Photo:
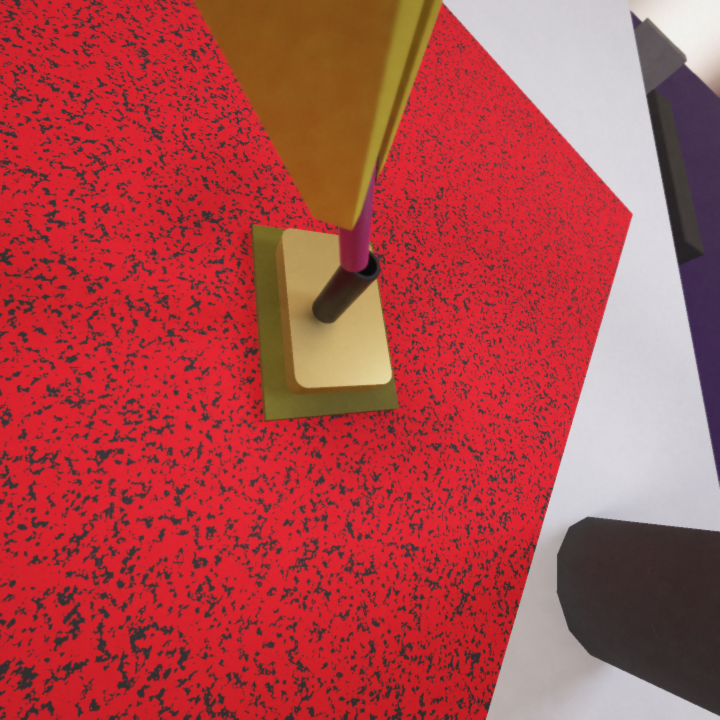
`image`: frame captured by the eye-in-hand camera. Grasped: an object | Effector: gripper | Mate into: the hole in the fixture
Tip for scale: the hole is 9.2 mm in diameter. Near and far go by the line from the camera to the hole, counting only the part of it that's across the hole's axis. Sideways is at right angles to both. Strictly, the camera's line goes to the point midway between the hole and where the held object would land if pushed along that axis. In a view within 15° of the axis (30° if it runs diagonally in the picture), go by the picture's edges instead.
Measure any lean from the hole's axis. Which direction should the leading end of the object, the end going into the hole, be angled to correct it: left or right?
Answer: left
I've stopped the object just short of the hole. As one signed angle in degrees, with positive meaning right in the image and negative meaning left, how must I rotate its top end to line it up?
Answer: 21°
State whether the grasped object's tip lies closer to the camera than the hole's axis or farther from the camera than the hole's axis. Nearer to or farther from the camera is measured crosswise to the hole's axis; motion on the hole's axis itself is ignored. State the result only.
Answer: closer
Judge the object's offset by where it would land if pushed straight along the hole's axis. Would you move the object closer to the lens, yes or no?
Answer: No
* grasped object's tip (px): (353, 259)
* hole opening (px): (364, 263)
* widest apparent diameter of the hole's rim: 29 px
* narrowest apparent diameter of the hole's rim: 22 px
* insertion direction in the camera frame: [-0.40, 0.27, 0.87]
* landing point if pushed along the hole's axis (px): (349, 266)
